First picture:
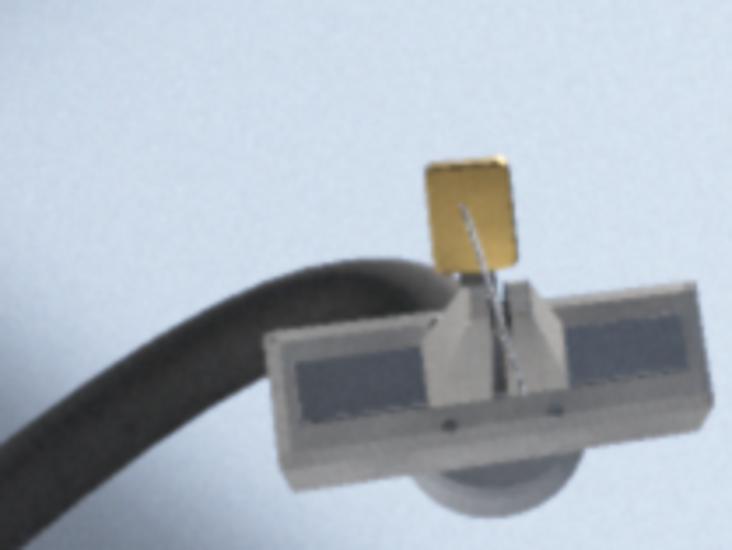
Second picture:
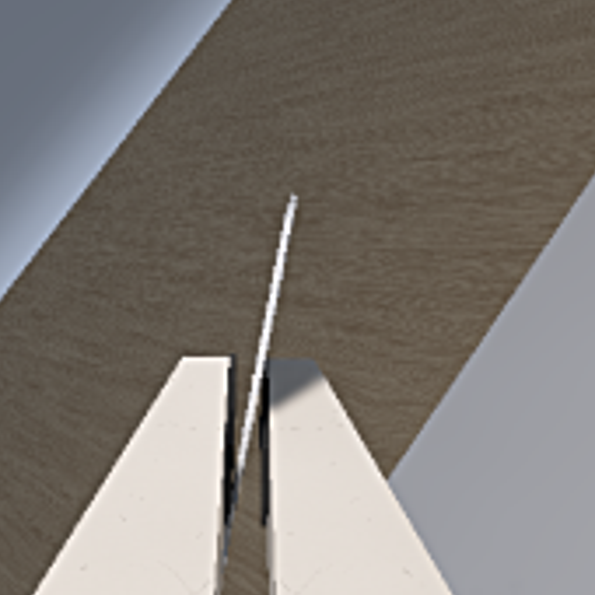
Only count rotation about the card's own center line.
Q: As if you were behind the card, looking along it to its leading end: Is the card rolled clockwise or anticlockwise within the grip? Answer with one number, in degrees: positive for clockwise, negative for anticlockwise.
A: 10

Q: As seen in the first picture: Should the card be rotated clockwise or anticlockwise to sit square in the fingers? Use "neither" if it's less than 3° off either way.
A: clockwise

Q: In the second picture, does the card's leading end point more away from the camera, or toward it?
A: away
